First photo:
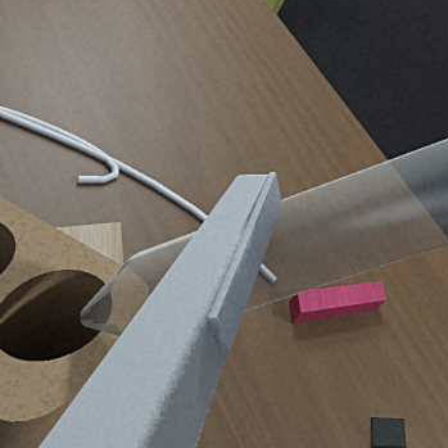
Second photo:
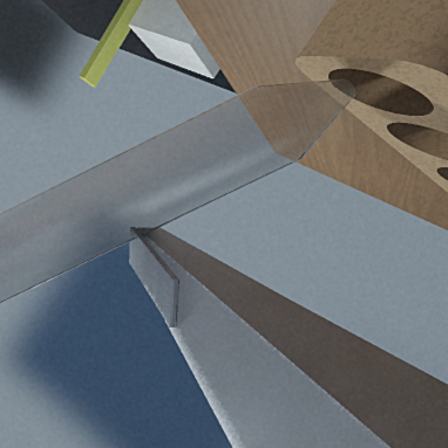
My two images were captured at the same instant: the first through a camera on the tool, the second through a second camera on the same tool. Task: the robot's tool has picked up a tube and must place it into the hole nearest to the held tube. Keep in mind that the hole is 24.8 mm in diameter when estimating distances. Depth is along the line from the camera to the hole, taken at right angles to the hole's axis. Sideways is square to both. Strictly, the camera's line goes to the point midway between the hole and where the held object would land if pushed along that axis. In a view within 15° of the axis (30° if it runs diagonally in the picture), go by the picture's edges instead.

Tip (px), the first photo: [90, 315]
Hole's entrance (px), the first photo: [56, 312]
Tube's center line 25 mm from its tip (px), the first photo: [165, 289]
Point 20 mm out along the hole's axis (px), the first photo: [73, 271]
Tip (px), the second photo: [346, 88]
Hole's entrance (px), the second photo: [377, 92]
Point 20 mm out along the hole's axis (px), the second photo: [330, 156]
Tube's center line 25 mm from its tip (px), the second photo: [259, 131]
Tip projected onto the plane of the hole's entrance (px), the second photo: [355, 77]
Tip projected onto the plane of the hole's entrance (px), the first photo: [87, 321]

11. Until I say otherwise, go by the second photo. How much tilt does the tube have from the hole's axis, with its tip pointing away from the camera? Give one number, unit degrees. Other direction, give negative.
20

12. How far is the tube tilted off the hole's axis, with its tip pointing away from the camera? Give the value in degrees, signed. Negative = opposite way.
20

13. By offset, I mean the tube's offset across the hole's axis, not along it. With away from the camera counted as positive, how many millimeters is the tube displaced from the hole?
-4.9 mm

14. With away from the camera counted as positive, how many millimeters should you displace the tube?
4.9 mm

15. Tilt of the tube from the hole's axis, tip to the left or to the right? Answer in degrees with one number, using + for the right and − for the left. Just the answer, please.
26

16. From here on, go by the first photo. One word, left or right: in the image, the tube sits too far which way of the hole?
right
